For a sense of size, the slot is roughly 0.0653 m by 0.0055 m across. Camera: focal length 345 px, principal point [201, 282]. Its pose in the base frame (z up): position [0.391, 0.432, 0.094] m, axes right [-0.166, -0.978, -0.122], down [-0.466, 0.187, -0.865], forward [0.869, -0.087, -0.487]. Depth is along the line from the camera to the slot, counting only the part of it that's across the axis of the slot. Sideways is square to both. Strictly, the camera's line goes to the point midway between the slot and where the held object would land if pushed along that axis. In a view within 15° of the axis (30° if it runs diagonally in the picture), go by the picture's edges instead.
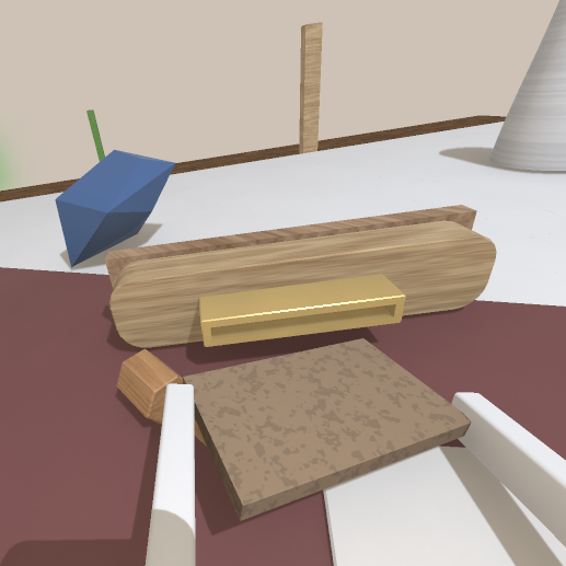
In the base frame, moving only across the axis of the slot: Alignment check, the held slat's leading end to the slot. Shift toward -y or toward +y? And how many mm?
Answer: -y, 12 mm

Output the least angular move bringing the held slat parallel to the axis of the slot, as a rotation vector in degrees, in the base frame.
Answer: [0, 0, -18]

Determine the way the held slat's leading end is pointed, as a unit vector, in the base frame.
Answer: [0.98, 0.19, 0.00]

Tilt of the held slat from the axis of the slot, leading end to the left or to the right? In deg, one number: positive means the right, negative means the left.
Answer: -17

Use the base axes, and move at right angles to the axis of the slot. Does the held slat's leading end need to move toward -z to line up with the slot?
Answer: no

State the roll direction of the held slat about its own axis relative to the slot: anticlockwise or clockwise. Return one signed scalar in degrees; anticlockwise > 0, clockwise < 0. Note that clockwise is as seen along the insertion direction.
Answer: -10

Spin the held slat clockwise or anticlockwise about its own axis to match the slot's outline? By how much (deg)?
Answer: anticlockwise, 10°

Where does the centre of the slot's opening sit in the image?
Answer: [302, 322]

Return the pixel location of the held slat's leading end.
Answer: [280, 361]

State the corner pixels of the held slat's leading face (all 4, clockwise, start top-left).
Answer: [182, 376], [363, 337], [359, 350], [182, 390]

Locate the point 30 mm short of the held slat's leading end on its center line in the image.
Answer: [347, 437]

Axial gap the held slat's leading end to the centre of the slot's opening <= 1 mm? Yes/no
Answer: no

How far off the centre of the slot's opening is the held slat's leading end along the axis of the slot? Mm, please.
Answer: 17 mm

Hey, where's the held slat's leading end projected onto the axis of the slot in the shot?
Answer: [318, 353]

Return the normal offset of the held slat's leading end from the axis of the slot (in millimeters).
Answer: 12 mm
